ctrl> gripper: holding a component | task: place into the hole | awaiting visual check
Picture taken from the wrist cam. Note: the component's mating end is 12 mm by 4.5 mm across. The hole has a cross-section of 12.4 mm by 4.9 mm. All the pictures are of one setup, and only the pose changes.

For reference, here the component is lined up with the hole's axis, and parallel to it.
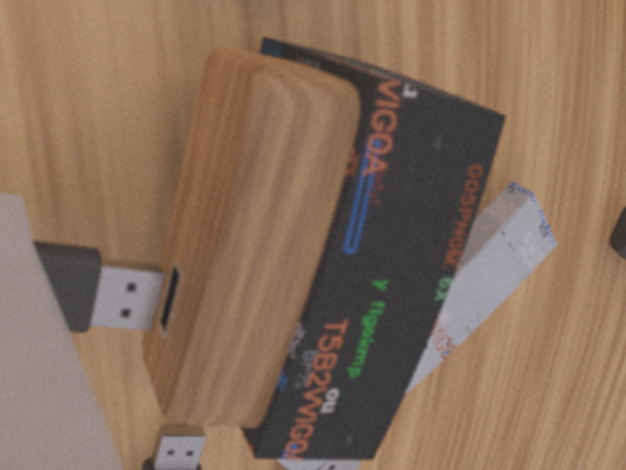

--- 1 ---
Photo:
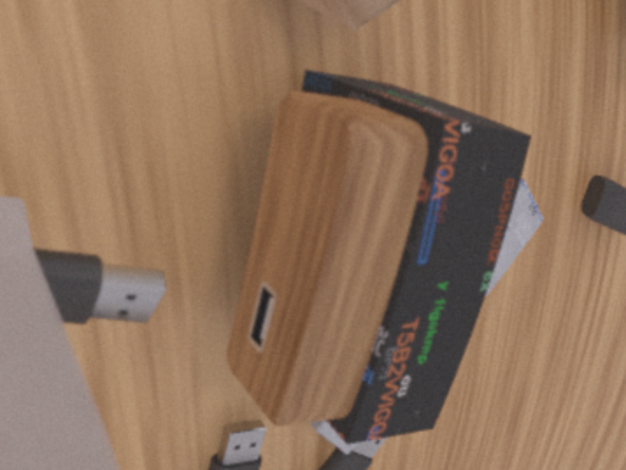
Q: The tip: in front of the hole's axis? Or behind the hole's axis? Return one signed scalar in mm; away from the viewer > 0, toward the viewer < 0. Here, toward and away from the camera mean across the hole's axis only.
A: -7.4
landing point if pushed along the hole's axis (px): [280, 294]
